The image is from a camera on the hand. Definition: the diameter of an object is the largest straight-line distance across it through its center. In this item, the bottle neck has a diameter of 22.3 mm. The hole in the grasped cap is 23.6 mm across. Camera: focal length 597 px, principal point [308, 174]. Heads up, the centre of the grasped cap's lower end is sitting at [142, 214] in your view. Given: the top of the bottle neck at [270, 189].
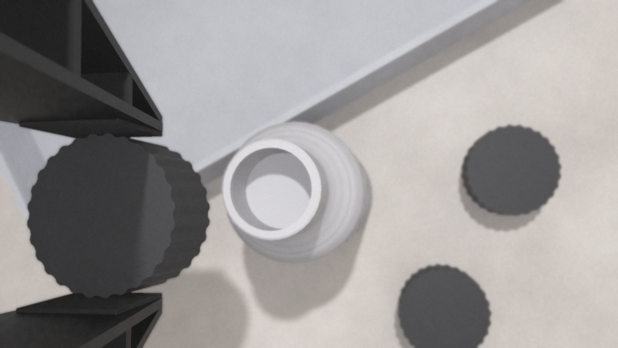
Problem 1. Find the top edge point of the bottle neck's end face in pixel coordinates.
[271, 140]
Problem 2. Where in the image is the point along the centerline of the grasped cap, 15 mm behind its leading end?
[101, 215]
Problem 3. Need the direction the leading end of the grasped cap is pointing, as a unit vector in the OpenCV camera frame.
[0.21, 0.06, 0.97]
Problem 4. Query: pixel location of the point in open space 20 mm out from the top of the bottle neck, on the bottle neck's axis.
[247, 186]
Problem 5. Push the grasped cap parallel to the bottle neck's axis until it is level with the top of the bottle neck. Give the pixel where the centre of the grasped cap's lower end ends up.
[166, 213]
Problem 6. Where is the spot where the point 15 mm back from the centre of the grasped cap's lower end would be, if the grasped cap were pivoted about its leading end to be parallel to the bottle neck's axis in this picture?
[107, 215]
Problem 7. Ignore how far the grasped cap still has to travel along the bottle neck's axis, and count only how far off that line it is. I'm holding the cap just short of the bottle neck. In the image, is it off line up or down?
down
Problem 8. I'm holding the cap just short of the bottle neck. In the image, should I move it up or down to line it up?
up
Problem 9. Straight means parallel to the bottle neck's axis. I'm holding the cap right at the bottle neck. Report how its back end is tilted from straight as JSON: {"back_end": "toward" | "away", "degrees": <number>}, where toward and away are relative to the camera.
{"back_end": "away", "degrees": 4}
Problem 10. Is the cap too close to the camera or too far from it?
Too far
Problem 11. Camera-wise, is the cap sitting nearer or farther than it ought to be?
farther
